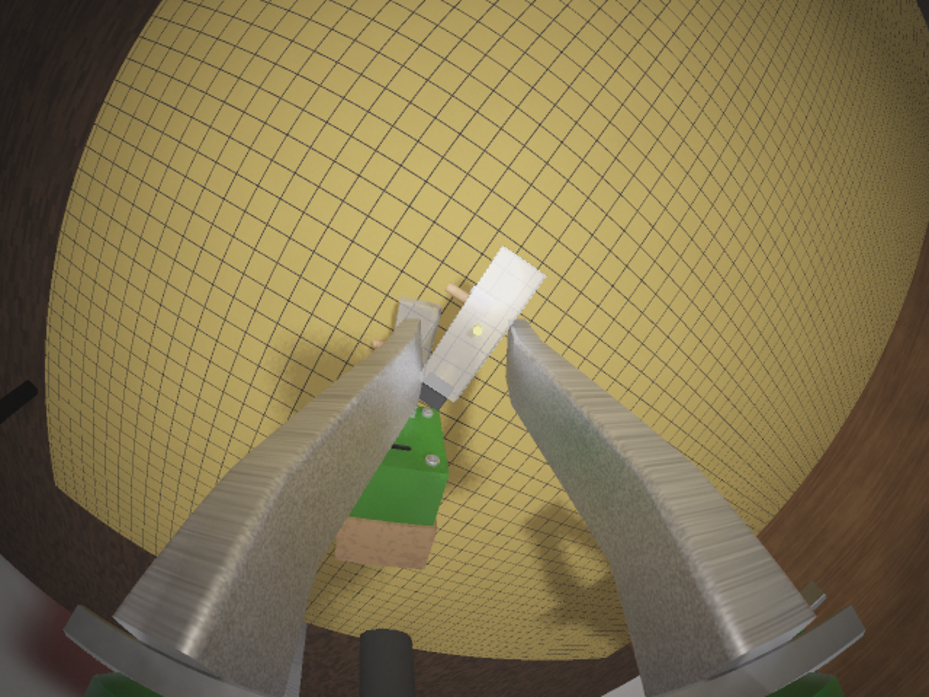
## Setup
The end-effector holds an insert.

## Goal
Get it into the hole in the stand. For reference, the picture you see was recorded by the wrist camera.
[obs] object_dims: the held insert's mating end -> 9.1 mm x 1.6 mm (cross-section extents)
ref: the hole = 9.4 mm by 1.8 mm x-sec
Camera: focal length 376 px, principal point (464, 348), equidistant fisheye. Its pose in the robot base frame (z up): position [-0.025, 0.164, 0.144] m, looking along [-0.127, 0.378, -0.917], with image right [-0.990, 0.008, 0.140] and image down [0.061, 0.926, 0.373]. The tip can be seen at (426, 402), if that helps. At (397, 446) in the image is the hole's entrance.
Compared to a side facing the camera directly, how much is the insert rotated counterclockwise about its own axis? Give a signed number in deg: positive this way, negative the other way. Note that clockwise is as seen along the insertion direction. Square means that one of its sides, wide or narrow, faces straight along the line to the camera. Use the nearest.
+3
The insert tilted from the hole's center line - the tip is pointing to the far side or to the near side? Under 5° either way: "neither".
near side
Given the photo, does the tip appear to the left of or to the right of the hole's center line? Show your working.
Tip at (426, 402), hole at (397, 446)
Gap along the axis ≈ 22.6 mm
Pushed straight in, it lands at (413, 459)
Its miss has a component of 18.7 px right
Scale that way ≈ 2.9 px/mm
Offset = 18.7 / 2.9 = 6.4 mm
So: right
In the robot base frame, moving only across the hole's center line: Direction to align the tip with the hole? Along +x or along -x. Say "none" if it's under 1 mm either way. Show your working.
Move right ≈ -6.4 mm, along [-0.96, 0.25, 0.13]
Move to the far side ≈ 4.9 mm, along [-0.13, 0.03, -0.99]
x: -6.4 × -0.96 + 4.9 × -0.13 = 5.5 mm
So: +x
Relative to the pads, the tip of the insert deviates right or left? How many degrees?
left, 34°
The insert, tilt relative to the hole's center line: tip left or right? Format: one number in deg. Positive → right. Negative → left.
-20
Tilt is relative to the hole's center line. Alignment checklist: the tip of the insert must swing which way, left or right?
right
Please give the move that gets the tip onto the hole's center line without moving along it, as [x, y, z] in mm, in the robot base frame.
[5.5, -1.5, -5.7]
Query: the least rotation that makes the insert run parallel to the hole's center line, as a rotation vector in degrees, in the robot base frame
[-3, 1, 20]
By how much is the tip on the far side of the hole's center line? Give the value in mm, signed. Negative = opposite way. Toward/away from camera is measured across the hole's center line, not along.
-4.9
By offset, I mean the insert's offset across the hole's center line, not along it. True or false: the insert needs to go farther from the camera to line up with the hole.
True
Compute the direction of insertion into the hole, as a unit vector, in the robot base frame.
[0.26, 0.97, 0.00]
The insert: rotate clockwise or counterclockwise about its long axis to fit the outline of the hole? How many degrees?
counterclockwise, 16°
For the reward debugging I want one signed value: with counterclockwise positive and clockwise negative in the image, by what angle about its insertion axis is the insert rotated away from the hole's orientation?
-16°
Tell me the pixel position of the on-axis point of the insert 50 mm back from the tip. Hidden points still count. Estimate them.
(519, 266)
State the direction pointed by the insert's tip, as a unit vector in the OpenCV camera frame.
[-0.56, 0.81, 0.19]
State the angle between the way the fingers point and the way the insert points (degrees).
100°
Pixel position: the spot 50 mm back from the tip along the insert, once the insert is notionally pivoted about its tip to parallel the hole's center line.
(466, 242)
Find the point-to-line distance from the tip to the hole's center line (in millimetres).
8.1 mm
